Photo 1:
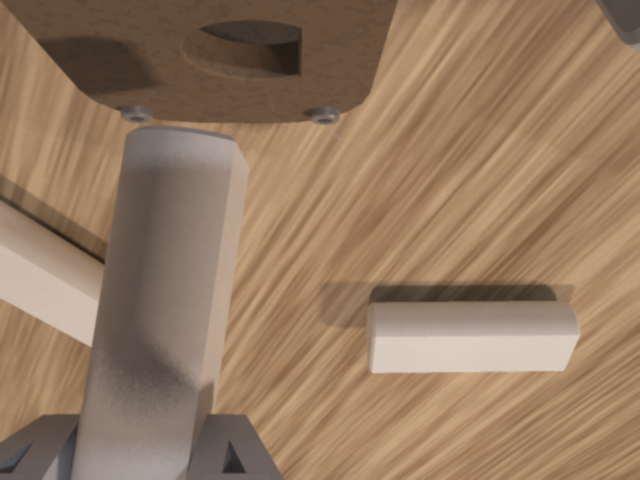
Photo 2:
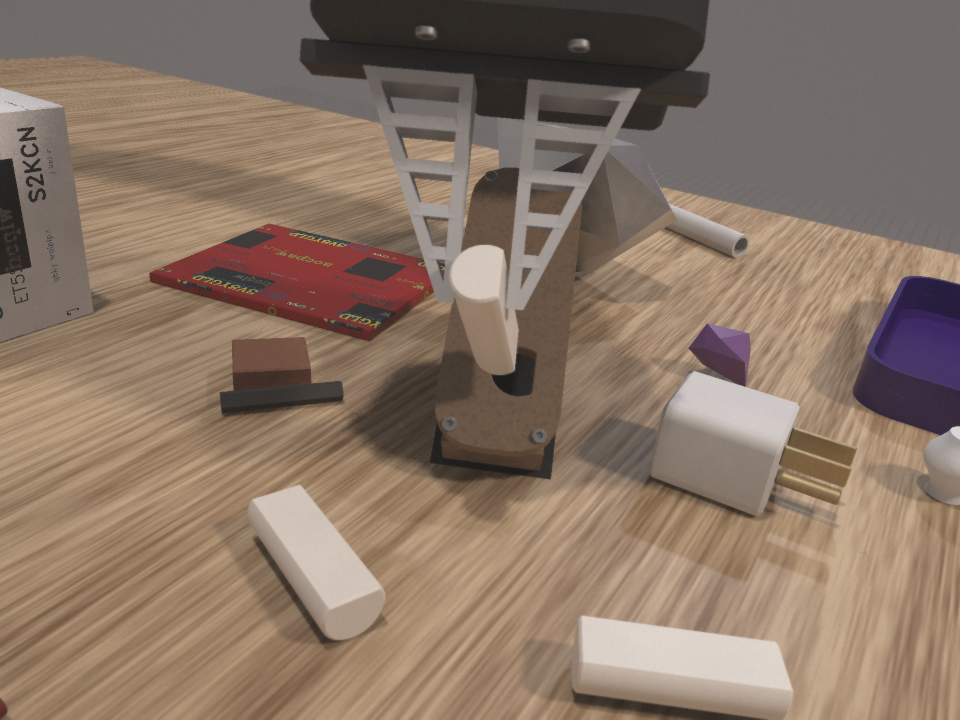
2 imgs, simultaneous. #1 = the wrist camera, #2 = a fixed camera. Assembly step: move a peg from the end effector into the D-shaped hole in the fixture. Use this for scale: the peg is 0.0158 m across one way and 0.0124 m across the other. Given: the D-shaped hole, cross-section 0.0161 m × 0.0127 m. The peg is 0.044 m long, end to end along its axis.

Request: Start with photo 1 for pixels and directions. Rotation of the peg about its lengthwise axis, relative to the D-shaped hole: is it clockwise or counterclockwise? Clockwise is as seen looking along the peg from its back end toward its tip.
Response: Counterclockwise
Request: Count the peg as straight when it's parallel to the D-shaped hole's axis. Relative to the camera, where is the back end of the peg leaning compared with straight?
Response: Away from the camera
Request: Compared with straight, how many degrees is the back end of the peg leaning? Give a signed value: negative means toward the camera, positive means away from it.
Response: +3°
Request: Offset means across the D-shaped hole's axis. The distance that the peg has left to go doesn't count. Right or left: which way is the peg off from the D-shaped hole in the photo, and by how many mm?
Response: Left, 5.7 mm
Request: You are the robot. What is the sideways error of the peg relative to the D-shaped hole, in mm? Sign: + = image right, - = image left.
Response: -5.7 mm
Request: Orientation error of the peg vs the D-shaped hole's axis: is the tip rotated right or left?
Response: Right
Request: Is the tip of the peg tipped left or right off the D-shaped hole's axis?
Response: Right
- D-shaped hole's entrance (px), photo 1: (256, 54)
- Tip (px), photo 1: (202, 145)
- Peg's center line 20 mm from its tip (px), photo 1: (174, 331)
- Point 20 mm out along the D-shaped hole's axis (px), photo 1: (254, 233)
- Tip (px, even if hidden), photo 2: (501, 350)
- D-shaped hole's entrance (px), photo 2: (518, 371)
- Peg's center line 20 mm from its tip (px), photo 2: (493, 318)
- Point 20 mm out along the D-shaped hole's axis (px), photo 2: (522, 340)
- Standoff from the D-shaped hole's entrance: 10.6 mm
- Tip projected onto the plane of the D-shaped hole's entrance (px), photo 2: (499, 366)
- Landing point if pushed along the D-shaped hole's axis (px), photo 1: (204, 50)
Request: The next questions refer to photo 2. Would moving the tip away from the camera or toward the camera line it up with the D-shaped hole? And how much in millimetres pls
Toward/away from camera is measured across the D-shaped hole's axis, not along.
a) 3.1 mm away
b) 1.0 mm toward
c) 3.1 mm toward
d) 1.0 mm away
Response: b
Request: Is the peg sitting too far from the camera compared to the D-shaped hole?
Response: Yes
